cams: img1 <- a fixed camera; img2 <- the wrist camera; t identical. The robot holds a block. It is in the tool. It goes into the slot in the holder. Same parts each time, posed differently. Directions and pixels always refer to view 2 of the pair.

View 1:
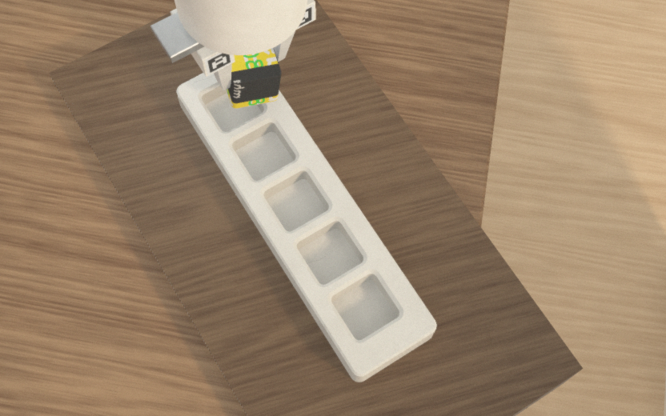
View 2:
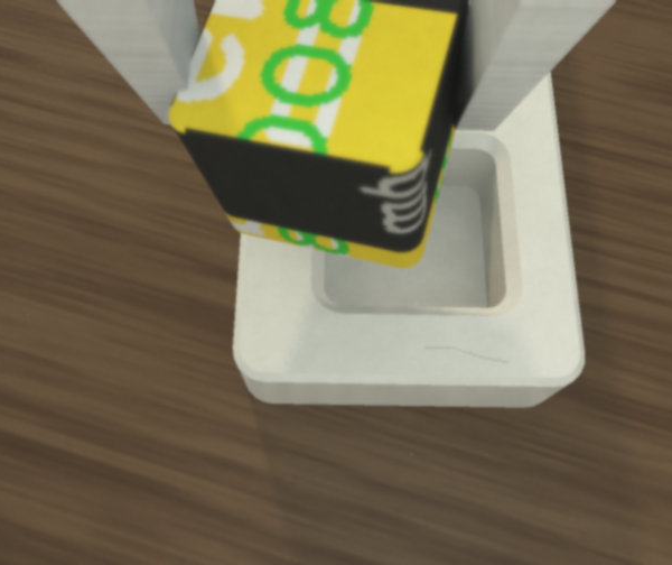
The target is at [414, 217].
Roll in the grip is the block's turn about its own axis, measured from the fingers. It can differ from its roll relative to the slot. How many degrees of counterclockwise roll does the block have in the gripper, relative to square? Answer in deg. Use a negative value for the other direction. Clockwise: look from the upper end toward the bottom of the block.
-15
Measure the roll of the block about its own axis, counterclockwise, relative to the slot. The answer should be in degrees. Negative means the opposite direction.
-15
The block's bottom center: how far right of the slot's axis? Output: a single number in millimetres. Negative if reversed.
-11.6
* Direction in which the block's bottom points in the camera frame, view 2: [0.12, 0.35, 0.93]

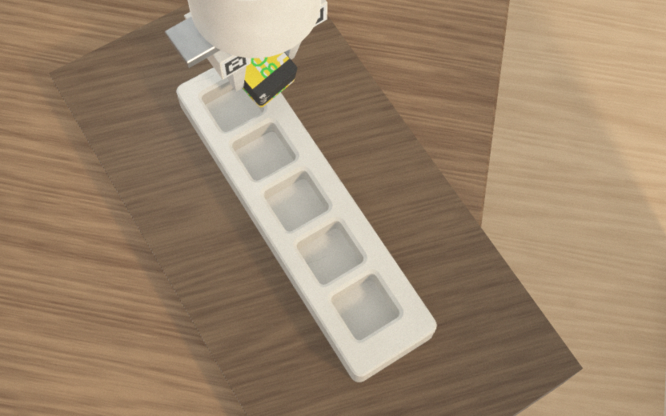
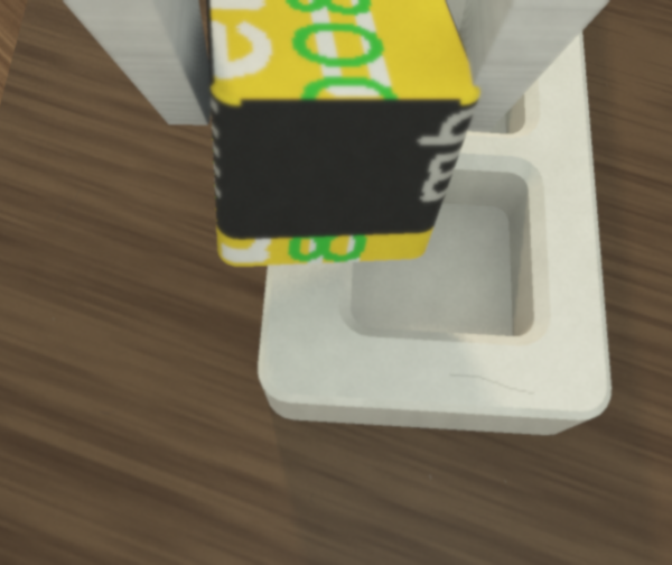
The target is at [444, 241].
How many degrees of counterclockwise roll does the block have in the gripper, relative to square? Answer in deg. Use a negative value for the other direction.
+8
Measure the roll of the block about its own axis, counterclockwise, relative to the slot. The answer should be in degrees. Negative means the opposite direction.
+10
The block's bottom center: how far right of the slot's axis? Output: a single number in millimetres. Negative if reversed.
-20.9
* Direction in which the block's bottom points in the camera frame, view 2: [-0.11, 0.58, 0.81]

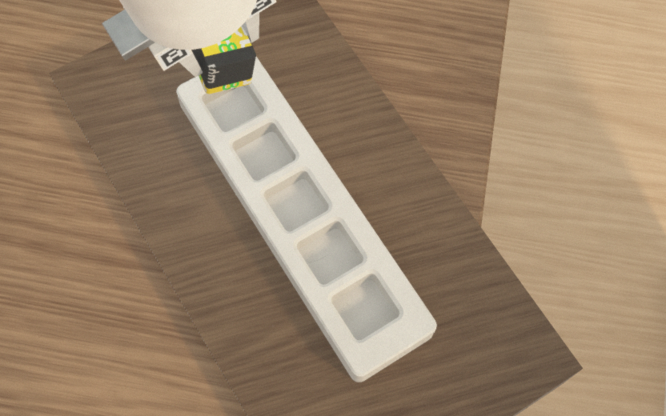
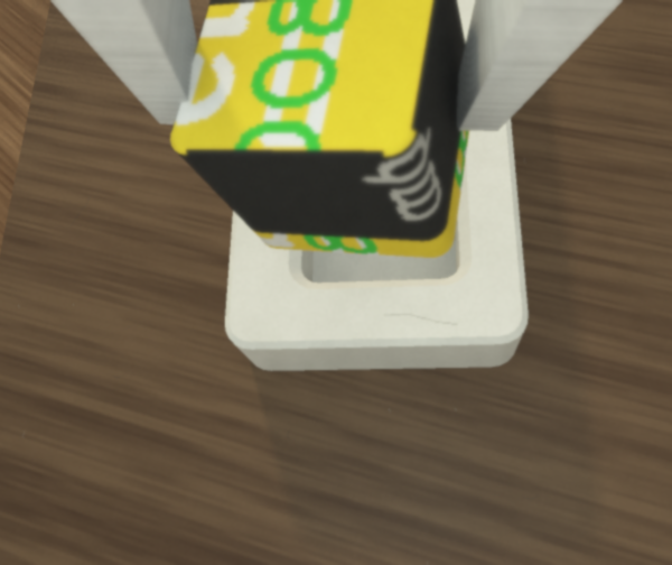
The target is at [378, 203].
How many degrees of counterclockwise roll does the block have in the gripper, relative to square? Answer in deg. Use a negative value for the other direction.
-10
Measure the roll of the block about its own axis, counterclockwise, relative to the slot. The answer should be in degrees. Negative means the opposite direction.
-10
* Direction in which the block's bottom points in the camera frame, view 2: [0.30, 0.35, 0.89]

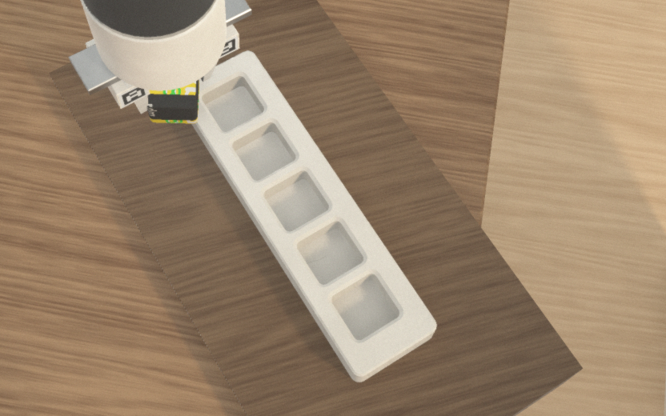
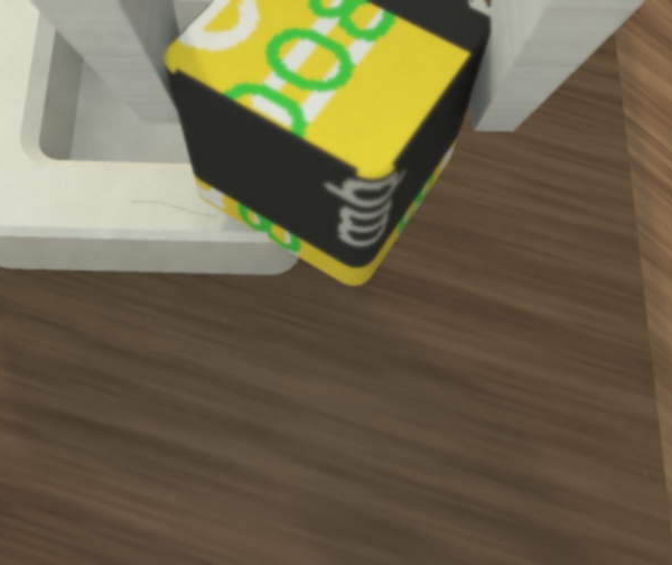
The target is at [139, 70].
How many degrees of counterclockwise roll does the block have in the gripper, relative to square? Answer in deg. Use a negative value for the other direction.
-31
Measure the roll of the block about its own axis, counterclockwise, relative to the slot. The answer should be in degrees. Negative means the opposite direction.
-32
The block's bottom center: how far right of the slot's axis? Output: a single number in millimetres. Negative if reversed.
+24.1
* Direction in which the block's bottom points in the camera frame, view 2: [-0.05, 0.41, 0.91]

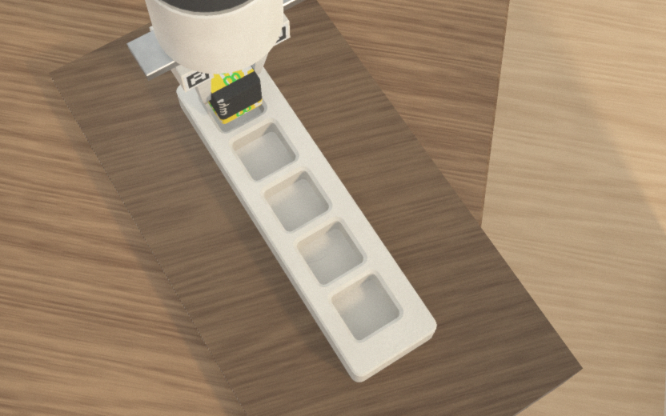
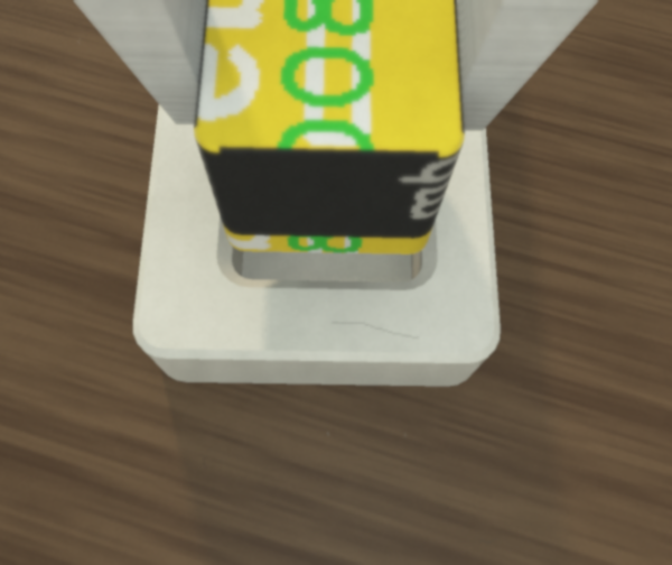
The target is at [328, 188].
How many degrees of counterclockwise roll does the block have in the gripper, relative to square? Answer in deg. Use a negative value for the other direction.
0
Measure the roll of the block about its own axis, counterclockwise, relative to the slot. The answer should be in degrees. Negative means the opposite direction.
0
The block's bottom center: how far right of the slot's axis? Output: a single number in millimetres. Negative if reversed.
0.0
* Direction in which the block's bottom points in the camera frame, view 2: [-0.02, 0.34, 0.94]
